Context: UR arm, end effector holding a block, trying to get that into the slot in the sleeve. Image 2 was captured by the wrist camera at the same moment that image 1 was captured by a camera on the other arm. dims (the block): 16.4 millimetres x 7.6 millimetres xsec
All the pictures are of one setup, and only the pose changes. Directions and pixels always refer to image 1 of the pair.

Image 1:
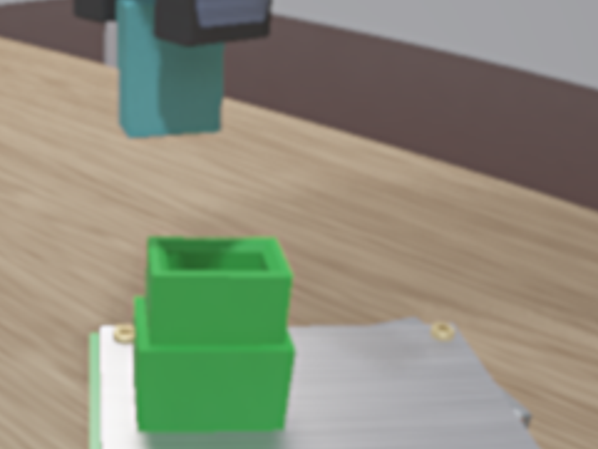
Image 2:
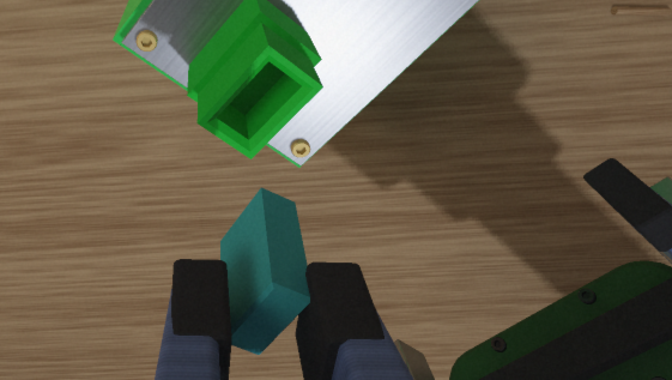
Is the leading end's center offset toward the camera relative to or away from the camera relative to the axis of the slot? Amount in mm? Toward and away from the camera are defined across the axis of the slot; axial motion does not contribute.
toward, 6 mm
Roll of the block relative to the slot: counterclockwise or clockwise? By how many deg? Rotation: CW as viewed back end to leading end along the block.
counterclockwise, 10°
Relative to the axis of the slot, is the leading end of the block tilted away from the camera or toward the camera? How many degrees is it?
0°
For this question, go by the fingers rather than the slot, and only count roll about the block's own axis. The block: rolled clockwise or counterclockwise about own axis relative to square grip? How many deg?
clockwise, 26°
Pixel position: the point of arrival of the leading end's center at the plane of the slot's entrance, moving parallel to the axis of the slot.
(162, 266)
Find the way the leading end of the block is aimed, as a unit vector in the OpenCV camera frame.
[0.01, 0.93, 0.37]

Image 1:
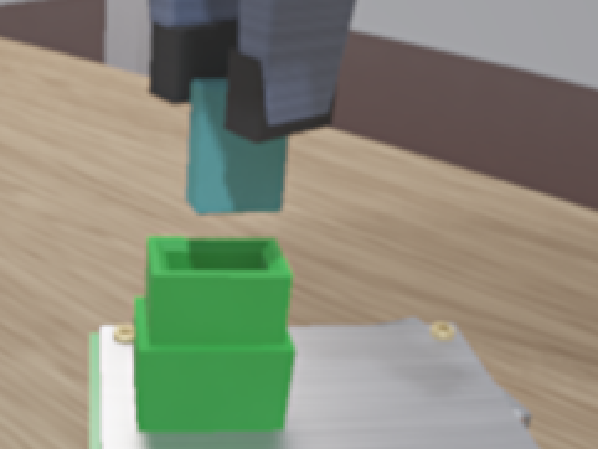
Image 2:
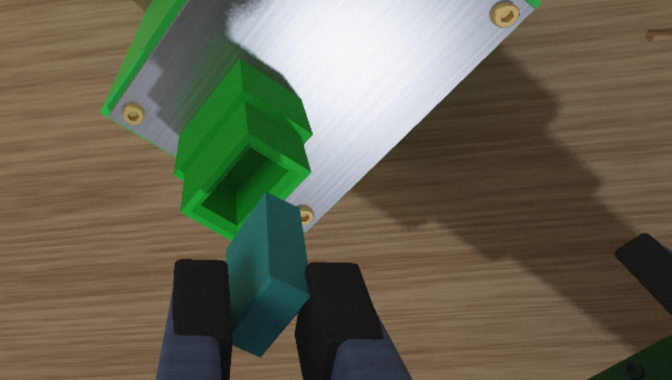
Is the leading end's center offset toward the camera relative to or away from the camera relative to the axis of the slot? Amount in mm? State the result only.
toward, 2 mm
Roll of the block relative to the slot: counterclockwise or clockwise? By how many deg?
counterclockwise, 8°
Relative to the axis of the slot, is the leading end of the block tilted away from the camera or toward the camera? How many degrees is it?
toward, 4°
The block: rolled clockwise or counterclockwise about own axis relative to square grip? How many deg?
clockwise, 25°
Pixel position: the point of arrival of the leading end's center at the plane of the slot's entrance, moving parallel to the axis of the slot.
(228, 261)
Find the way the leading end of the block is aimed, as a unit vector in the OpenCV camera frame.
[-0.03, 0.95, 0.31]

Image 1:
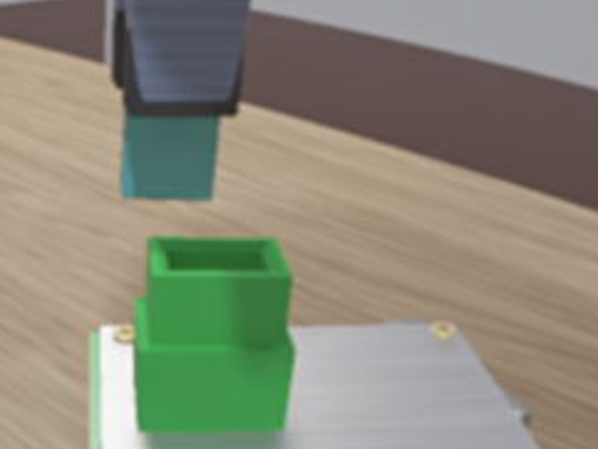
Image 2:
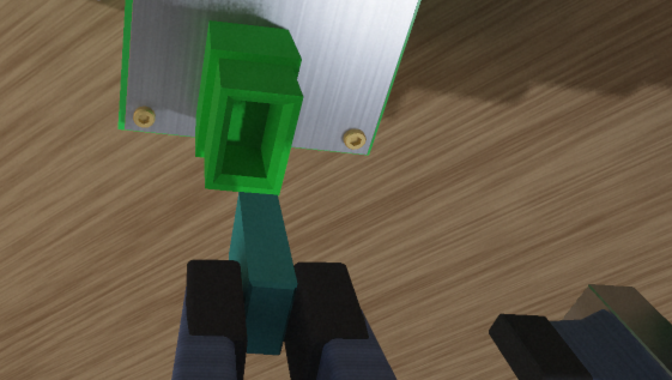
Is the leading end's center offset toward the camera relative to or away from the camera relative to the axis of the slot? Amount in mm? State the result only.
toward, 2 mm
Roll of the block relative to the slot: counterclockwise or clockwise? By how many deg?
counterclockwise, 1°
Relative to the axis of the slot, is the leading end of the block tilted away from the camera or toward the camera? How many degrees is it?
0°
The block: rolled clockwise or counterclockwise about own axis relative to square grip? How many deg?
clockwise, 4°
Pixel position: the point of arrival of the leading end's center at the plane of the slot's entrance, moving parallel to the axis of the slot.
(161, 256)
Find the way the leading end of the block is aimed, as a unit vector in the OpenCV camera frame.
[-0.06, 0.93, 0.37]

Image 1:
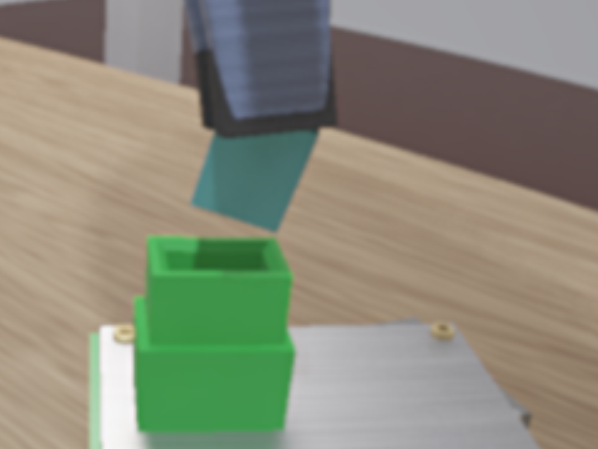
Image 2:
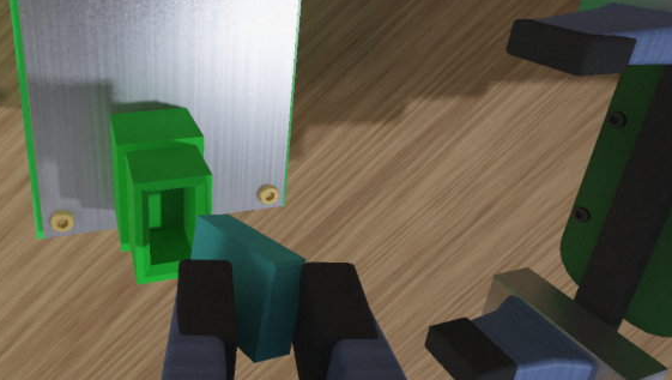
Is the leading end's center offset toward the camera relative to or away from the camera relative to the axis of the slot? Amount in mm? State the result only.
toward, 4 mm
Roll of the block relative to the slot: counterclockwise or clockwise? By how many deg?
clockwise, 15°
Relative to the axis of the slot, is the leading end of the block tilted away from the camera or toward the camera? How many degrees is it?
away, 17°
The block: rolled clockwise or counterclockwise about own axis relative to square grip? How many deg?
clockwise, 9°
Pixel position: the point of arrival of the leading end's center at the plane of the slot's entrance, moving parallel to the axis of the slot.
(230, 265)
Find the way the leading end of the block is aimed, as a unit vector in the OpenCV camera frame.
[-0.22, 0.74, 0.63]

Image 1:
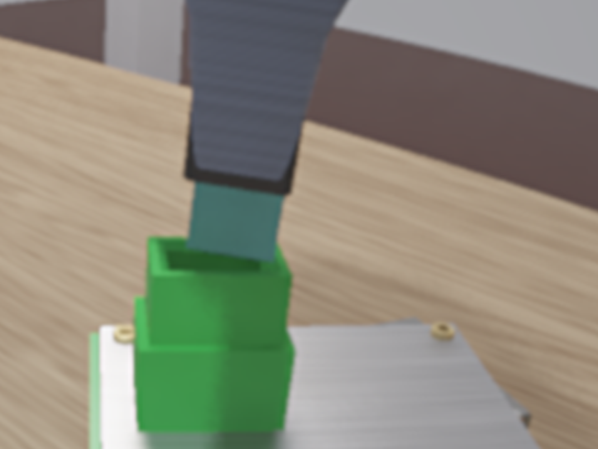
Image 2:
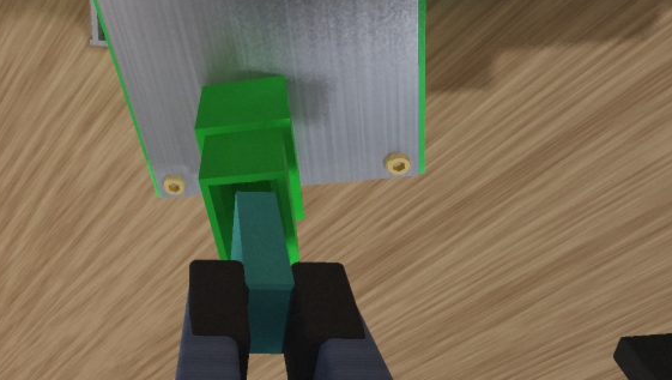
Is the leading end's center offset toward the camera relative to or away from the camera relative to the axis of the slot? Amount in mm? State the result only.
0 mm
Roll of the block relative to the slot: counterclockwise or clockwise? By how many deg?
clockwise, 14°
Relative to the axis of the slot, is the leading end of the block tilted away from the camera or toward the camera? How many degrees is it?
away, 6°
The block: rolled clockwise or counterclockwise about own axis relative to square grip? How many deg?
0°
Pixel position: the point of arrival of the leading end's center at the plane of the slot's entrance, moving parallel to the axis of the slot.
(230, 256)
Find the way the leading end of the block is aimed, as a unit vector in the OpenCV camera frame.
[-0.08, 0.88, 0.48]

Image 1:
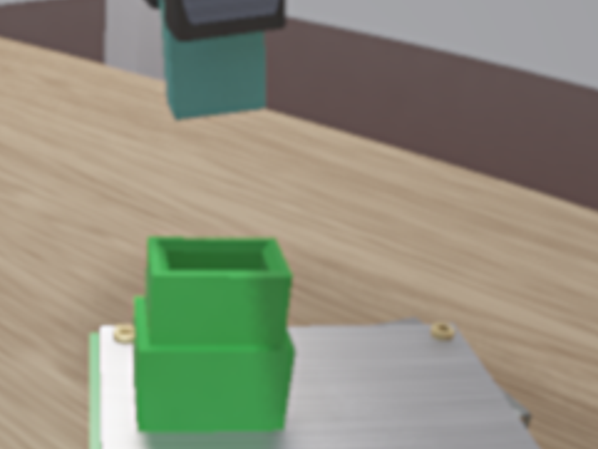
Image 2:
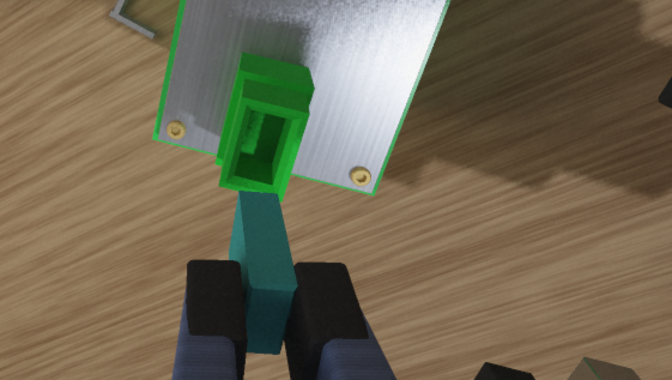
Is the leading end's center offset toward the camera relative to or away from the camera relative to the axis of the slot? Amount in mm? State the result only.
away, 1 mm
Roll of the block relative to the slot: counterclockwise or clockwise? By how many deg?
counterclockwise, 6°
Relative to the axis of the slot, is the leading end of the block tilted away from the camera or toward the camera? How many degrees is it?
away, 10°
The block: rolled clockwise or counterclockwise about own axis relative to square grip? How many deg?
clockwise, 4°
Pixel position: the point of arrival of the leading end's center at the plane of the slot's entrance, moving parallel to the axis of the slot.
(205, 252)
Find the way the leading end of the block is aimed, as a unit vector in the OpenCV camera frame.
[0.07, 0.85, 0.52]
